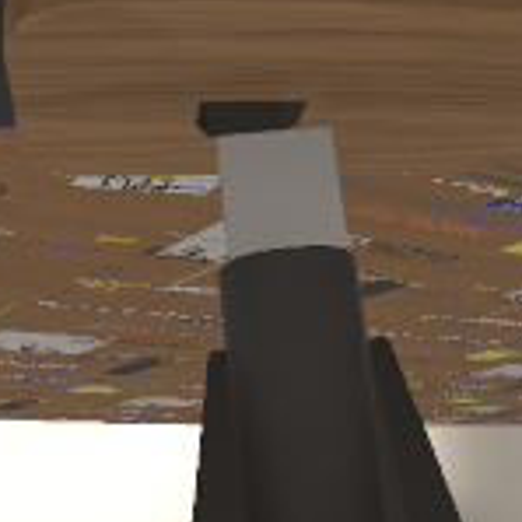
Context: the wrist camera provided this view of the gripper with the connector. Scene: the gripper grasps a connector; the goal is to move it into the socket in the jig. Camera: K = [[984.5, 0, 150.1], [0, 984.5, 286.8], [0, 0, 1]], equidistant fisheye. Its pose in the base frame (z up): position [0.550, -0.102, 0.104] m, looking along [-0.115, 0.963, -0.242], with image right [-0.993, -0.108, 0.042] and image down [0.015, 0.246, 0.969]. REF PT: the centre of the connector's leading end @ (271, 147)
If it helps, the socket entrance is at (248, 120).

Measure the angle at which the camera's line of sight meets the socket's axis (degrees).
67°

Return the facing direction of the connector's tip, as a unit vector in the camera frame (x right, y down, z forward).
[-0.08, -0.96, 0.25]

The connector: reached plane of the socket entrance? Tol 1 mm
no

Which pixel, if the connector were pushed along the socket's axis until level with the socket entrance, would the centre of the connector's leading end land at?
(266, 97)

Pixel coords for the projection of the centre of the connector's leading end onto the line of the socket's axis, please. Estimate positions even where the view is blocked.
(252, 168)

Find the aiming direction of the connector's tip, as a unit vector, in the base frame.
[0.04, 0.01, -1.00]

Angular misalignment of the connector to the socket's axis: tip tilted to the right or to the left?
left

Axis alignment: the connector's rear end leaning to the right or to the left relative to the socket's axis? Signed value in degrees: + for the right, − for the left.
+2

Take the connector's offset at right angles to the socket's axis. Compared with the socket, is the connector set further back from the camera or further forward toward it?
Further forward

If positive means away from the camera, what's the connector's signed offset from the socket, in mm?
-7.9 mm

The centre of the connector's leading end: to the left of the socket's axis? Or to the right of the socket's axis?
right

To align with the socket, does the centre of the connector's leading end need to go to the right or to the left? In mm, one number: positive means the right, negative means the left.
-3.0

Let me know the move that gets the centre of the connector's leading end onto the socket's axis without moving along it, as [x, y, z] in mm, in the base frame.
[1.0, 8.4, 0.0]

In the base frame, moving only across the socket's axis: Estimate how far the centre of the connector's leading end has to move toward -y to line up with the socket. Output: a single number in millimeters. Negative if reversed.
-8.4

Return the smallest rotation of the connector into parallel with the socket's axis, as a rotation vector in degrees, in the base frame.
[-1, 2, 0]
